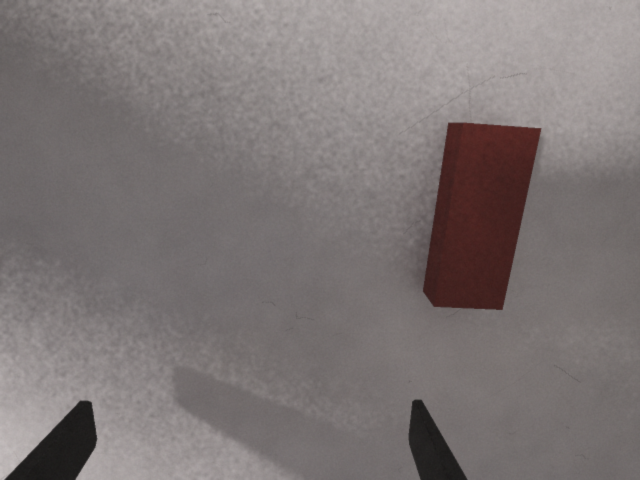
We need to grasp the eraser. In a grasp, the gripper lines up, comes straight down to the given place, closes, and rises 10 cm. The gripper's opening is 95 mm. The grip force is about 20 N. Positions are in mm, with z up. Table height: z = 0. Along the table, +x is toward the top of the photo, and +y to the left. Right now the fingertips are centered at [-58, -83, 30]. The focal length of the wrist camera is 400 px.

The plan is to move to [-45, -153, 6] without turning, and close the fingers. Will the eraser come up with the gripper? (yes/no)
no

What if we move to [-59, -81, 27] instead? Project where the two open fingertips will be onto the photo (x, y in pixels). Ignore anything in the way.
[95, 417] and [403, 415]

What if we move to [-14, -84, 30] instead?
[72, 285] and [423, 289]

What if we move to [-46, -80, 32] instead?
[74, 393] and [404, 393]
